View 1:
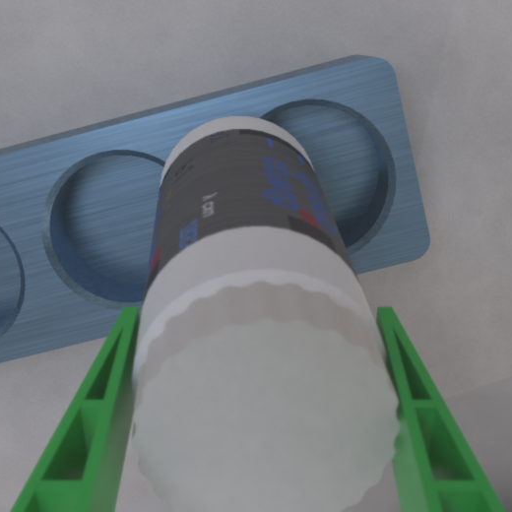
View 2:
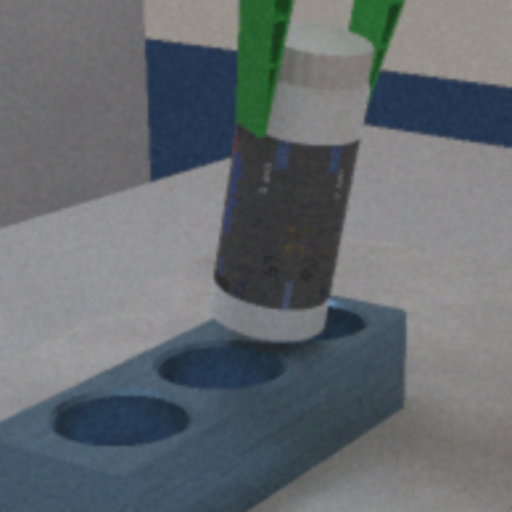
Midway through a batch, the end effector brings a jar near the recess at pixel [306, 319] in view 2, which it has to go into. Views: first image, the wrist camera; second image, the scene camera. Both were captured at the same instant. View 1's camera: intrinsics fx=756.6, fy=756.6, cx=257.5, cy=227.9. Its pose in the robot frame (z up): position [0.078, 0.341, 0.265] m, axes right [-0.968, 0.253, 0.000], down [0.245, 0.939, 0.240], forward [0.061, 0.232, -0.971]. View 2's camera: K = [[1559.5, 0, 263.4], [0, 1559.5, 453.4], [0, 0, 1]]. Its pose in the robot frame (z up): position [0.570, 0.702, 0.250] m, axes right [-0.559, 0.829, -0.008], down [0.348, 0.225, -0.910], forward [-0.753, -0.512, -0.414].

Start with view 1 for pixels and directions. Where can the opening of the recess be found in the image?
[311, 184]
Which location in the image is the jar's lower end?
[238, 189]
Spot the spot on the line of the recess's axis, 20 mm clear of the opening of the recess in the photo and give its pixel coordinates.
[316, 197]
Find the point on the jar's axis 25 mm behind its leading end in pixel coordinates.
[242, 223]
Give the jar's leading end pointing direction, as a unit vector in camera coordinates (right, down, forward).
[-0.07, -0.40, 0.91]
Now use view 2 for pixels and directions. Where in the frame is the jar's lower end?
[266, 319]
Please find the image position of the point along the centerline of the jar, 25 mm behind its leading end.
[276, 260]
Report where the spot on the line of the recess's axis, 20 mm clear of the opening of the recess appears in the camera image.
[306, 271]
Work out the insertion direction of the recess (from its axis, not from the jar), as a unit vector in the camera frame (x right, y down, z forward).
[0.01, 0.91, 0.41]
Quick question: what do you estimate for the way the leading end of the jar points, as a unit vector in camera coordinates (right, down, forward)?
[-0.16, 0.86, 0.49]
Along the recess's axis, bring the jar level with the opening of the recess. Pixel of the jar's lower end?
[266, 332]
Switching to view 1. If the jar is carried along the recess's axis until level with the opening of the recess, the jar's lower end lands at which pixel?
[238, 185]
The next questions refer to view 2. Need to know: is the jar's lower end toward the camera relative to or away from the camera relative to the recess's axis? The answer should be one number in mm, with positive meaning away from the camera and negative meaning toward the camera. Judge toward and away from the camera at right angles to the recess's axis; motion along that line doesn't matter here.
-15.1
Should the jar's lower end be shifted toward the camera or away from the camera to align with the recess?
Away
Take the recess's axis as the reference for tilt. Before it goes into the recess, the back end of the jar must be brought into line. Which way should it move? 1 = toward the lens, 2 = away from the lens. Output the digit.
2
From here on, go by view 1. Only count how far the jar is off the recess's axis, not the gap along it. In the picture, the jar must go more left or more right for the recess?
More right
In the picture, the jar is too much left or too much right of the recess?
Too much left
